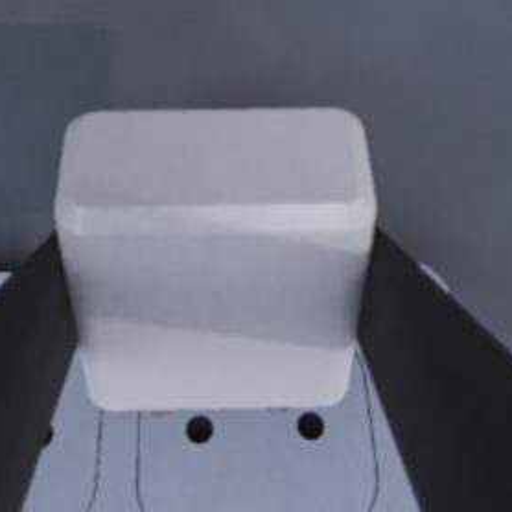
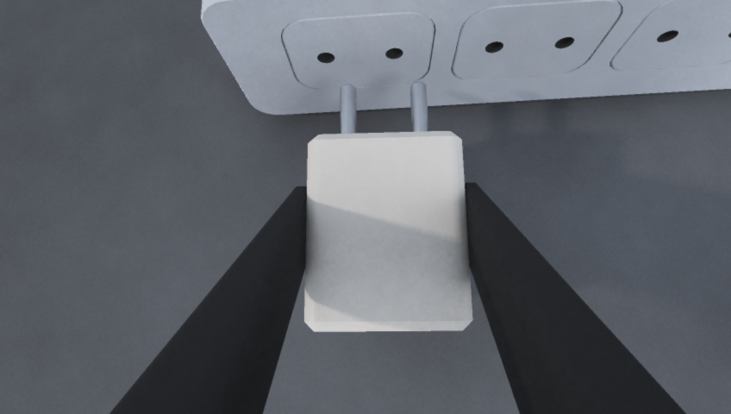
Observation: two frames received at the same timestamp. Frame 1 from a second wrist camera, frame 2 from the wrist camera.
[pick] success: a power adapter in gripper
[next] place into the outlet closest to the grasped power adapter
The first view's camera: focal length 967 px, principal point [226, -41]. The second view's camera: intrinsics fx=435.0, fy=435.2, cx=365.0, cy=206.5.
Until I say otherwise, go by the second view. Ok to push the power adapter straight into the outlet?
Not yet. Tilt the power adapter's rear end 4 degrees to the near side, pivoting on its tip. Shift the power adapter 5.9 mm left. Then guide it straight in.
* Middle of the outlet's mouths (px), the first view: [255, 427]
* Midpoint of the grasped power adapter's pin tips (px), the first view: [218, 404]
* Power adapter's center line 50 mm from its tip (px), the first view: [215, 222]
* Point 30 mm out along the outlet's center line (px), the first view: [253, 348]
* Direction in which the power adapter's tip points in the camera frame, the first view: [0.00, 0.77, 0.64]
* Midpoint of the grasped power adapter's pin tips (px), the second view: [383, 86]
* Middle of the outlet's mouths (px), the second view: [360, 55]
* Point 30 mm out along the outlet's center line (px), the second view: [363, 155]
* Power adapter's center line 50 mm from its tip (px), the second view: [386, 272]
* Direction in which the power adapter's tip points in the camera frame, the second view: [-0.01, -0.98, 0.22]
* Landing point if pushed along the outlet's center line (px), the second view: [381, 54]
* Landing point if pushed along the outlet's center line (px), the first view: [220, 428]

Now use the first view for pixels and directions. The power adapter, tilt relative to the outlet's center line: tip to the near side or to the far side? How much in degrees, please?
Near side, 4 degrees

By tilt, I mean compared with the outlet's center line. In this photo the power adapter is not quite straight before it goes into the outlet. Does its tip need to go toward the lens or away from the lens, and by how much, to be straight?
Away from the lens, 4°
